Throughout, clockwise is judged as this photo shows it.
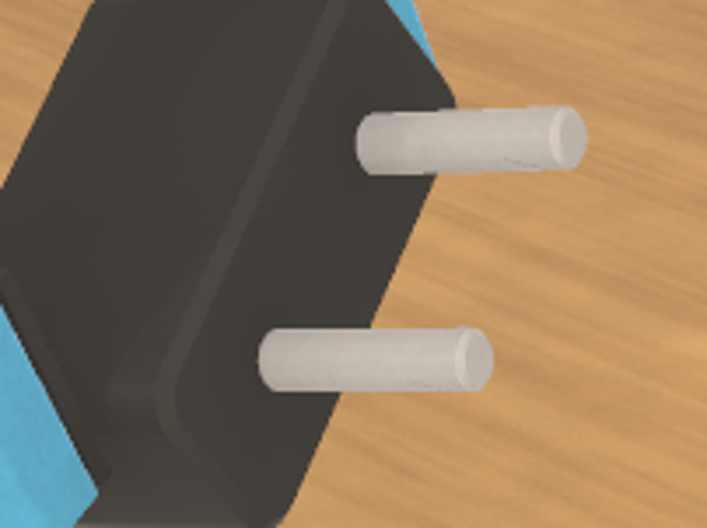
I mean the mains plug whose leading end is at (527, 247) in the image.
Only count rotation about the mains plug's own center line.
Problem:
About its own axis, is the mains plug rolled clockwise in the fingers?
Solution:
No

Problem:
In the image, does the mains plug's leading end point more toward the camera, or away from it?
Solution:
Toward

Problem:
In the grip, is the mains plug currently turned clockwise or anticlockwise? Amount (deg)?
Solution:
Anticlockwise, 16.6°
